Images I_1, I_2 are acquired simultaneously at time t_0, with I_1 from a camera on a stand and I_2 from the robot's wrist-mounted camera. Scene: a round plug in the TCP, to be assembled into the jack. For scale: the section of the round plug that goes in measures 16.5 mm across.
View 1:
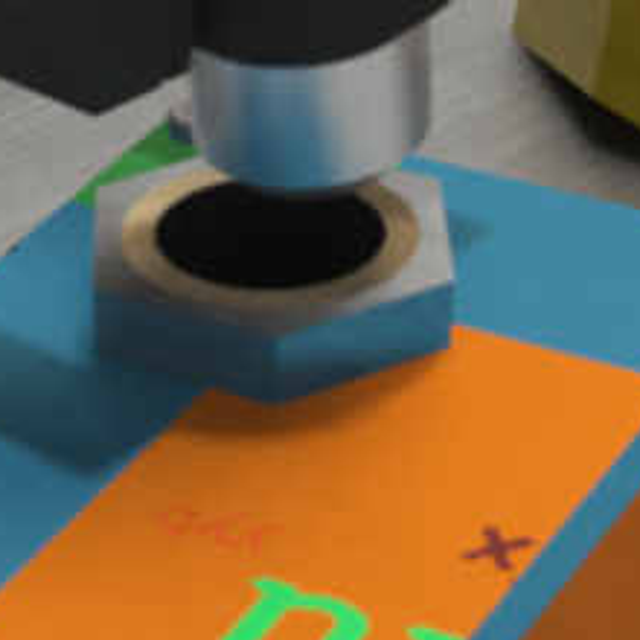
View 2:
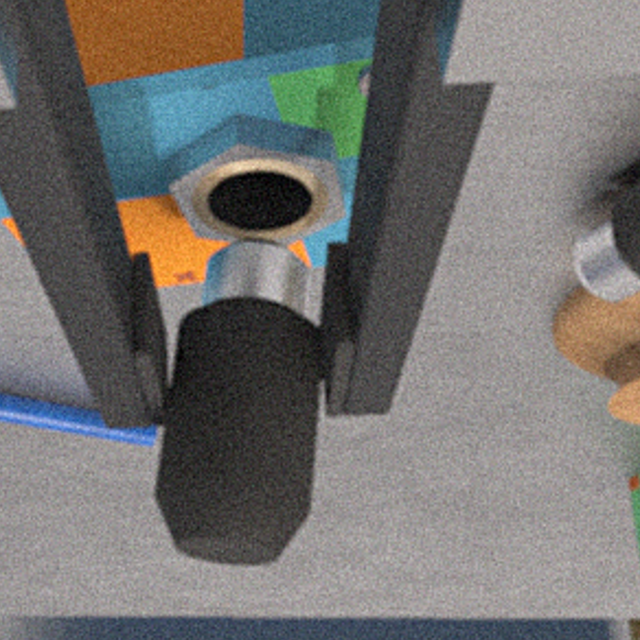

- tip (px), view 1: [314, 153]
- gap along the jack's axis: 7.7 mm
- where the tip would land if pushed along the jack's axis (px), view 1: [312, 251]
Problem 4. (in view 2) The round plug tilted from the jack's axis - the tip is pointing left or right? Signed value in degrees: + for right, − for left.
6
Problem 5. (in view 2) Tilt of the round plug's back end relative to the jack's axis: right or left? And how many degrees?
6° left
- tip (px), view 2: [260, 258]
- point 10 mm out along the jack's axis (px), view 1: [270, 104]
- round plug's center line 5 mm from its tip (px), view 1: [309, 90]
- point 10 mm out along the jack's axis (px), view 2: [260, 257]
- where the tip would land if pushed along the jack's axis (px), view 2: [259, 217]
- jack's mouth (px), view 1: [269, 232]
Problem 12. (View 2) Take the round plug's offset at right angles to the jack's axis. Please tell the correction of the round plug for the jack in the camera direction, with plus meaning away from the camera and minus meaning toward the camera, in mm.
-4.1 mm
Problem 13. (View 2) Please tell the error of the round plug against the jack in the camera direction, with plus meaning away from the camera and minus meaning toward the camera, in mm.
+4.1 mm
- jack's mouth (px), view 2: [259, 202]
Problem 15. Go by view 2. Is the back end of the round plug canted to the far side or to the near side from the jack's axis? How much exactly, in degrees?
1° to the near side
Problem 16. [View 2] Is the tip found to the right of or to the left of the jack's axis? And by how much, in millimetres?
0.1 mm left
